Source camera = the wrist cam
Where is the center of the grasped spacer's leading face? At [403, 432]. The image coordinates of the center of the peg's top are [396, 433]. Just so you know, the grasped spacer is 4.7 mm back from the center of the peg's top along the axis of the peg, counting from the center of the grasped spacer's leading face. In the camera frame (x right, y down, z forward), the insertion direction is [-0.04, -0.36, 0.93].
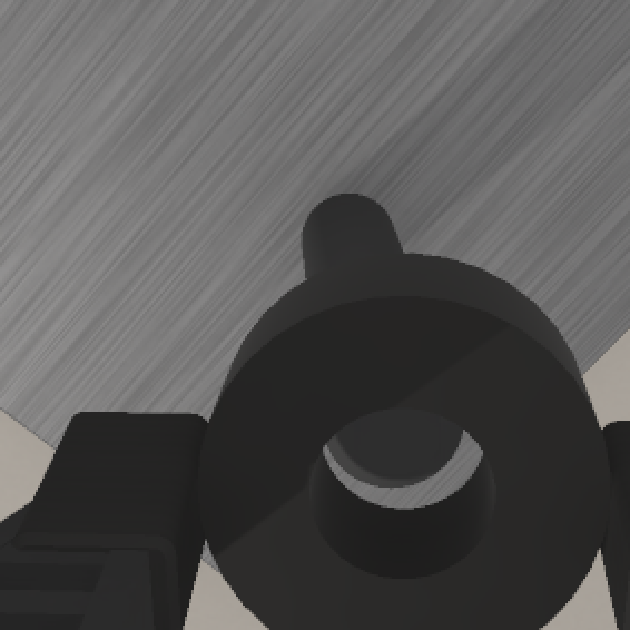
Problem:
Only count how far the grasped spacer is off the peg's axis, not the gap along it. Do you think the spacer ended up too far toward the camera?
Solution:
Yes

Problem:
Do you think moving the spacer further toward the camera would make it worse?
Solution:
Yes

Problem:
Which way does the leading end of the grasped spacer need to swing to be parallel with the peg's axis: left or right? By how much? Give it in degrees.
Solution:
5° left

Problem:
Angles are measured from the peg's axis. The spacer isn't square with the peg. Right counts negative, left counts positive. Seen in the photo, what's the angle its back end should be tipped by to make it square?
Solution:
-5°

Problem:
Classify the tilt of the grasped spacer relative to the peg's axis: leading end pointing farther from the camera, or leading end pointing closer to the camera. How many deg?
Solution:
2° farther

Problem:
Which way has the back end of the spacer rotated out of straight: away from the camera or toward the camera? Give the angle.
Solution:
Toward the camera, 2°

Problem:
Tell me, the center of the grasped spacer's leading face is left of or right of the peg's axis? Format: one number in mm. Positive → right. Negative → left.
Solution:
0.4
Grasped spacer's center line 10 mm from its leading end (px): [402, 493]
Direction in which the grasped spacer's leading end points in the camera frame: [0.06, -0.35, 0.94]
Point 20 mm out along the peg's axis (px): [429, 568]
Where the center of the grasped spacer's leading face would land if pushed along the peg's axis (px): [396, 406]
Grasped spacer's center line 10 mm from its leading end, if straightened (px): [419, 496]
